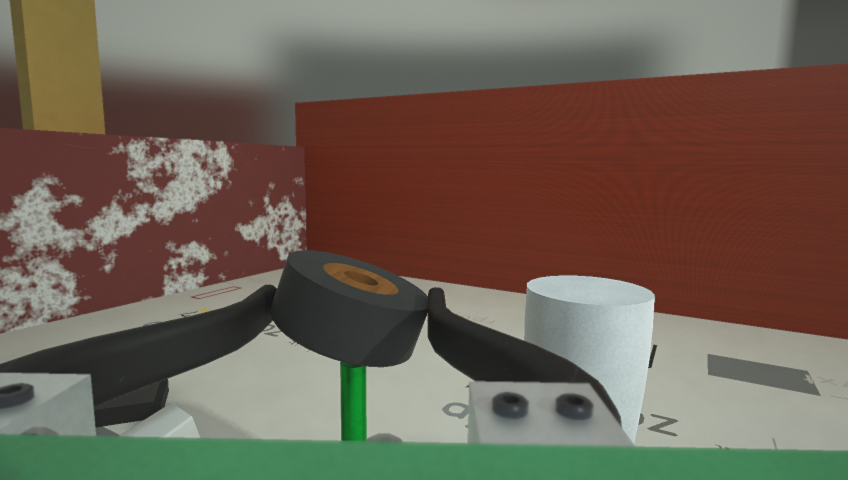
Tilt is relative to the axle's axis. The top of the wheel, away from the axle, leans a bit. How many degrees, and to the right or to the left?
18.9° to the right
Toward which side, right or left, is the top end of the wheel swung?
right
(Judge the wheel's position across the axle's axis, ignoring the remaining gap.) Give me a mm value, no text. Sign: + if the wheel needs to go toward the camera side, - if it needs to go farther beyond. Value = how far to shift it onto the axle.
2.0
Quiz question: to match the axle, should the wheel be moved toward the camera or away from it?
Toward it
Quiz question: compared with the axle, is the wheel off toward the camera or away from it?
Away from it
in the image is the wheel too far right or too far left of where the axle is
too far left
